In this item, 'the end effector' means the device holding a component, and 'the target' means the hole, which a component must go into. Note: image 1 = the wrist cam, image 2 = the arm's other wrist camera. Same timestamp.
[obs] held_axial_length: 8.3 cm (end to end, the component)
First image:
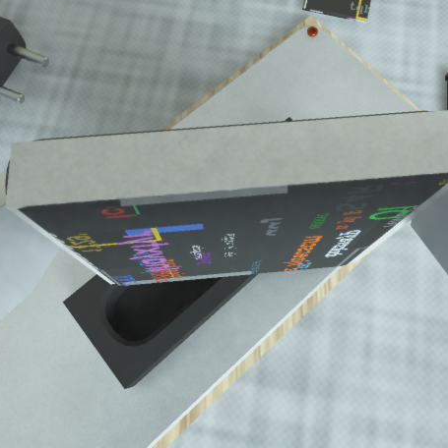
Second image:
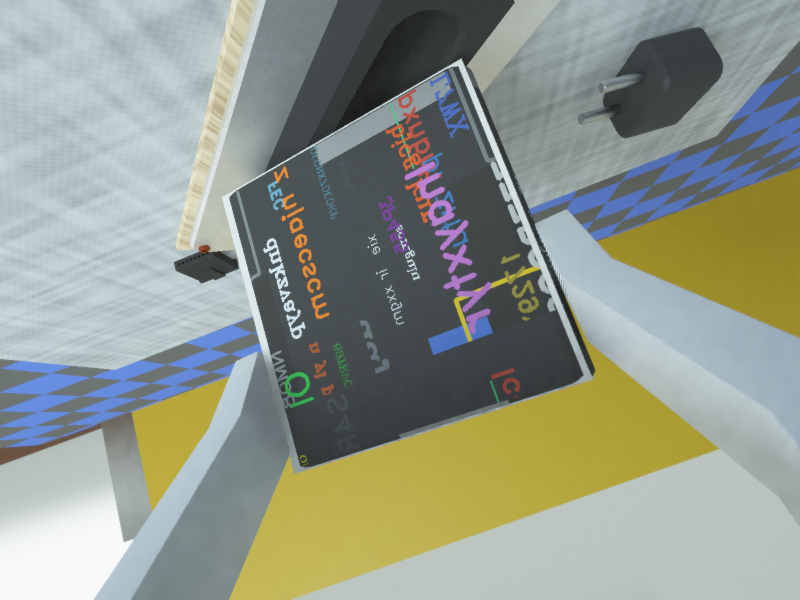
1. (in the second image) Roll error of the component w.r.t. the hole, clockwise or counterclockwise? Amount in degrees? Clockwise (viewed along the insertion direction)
36 degrees clockwise
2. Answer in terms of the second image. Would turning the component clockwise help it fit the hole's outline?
No.
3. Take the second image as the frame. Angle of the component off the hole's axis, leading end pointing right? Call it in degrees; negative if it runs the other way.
1
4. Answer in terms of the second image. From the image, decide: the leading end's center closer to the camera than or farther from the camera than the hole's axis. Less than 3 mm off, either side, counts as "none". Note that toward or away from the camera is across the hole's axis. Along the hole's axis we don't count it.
Closer
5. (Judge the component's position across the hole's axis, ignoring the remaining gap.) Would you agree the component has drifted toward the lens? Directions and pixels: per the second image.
Yes
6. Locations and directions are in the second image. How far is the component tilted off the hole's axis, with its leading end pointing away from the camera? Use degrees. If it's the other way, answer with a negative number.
-1
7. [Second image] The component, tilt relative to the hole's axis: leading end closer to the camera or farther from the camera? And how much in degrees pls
1 degree closer
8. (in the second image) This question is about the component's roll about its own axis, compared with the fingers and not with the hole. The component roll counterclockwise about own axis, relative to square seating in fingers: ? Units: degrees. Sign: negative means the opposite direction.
4
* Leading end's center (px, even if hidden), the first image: (231, 255)
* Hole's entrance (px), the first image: (215, 239)
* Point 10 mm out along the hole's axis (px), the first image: (214, 232)
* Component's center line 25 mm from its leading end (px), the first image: (233, 237)
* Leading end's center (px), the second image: (342, 141)
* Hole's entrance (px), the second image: (364, 137)
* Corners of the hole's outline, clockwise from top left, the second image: (408, 9), (473, 23), (339, 211), (291, 214)
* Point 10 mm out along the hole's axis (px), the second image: (375, 166)
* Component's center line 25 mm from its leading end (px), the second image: (368, 219)
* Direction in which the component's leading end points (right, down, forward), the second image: [-0.31, -0.93, 0.22]
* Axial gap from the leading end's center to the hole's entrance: 1.5 mm
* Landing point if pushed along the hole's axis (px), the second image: (340, 137)
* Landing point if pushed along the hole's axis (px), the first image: (231, 256)
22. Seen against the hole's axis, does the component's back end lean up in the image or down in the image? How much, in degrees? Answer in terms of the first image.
1 degree up
